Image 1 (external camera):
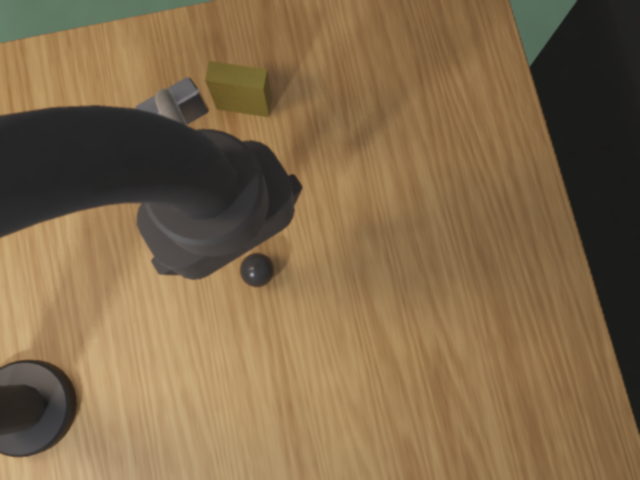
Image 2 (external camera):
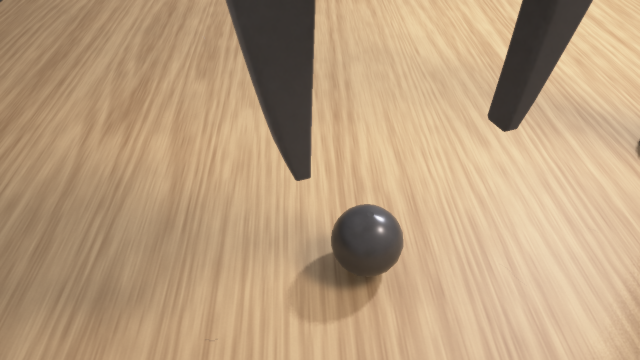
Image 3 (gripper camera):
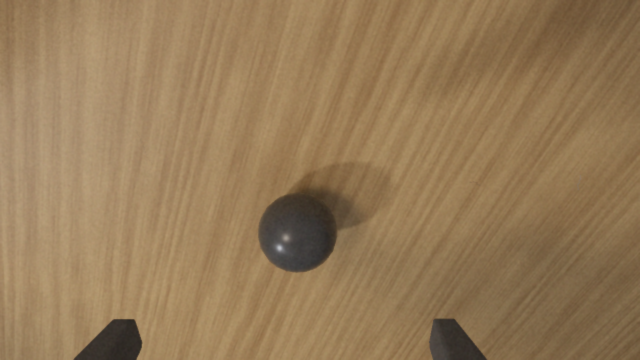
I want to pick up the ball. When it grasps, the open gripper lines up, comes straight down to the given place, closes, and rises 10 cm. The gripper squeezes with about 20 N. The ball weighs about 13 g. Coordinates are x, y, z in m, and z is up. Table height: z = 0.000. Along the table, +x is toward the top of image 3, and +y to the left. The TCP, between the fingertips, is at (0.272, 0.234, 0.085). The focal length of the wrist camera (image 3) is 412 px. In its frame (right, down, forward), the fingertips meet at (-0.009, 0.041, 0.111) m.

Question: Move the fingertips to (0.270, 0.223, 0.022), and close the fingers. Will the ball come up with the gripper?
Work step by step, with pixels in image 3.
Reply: Open fingertips: (228, 208) and (423, 208)
Their height above the table: 0.022 m
Way in: clear.
The fingers overlap it by 0.009 m from their tips.
They meet a corner or a slope.
That's too steep for friction to hold.
Answer: No

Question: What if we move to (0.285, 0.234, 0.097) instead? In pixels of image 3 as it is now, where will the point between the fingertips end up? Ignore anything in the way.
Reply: (278, 335)

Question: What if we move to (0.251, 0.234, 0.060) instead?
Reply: (292, 314)

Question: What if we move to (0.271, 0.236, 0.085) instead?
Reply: (277, 334)

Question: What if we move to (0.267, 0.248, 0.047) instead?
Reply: (255, 252)
